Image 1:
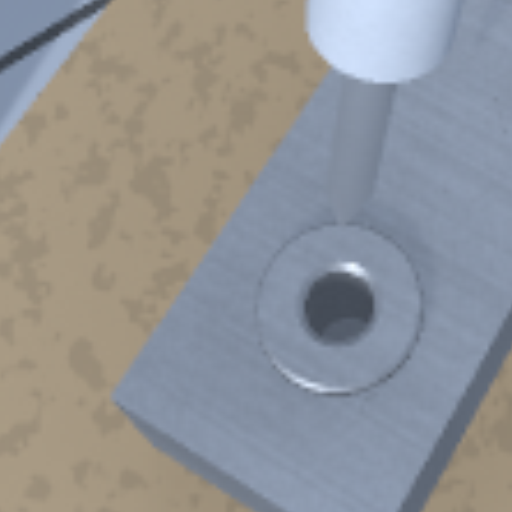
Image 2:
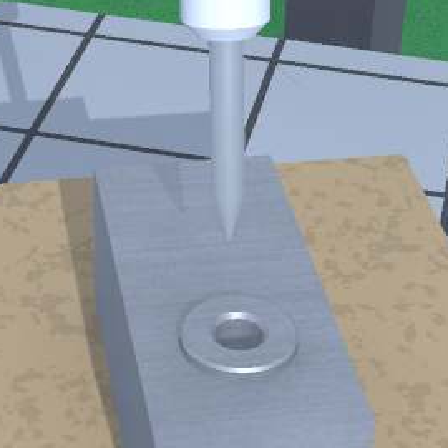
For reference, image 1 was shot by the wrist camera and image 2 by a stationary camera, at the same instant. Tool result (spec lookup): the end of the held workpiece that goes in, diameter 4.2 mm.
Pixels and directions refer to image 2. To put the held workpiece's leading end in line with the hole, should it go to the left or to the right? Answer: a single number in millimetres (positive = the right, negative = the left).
2
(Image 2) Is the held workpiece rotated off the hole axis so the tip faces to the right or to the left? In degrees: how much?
right, 3.7°
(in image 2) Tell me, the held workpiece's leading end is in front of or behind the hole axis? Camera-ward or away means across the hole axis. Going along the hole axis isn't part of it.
behind
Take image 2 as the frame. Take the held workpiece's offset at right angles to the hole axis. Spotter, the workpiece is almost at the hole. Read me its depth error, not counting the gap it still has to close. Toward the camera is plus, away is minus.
-3 mm
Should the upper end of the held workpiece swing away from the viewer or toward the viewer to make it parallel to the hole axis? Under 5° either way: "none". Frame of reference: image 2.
toward
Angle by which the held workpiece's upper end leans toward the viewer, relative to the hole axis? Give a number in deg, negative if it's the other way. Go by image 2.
-15.7
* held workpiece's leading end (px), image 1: [342, 224]
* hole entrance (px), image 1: [339, 303]
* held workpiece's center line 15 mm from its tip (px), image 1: [361, 124]
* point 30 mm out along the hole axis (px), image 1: [317, 201]
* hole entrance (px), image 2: [239, 330]
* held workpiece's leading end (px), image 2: [228, 238]
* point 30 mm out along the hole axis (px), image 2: [250, 133]
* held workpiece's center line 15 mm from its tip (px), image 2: [227, 124]
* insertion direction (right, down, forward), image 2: [-0.03, 0.85, 0.53]
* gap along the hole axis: 12 mm
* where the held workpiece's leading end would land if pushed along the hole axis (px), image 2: [224, 313]
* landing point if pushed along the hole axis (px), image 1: [349, 263]
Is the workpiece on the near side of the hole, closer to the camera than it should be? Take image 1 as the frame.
No
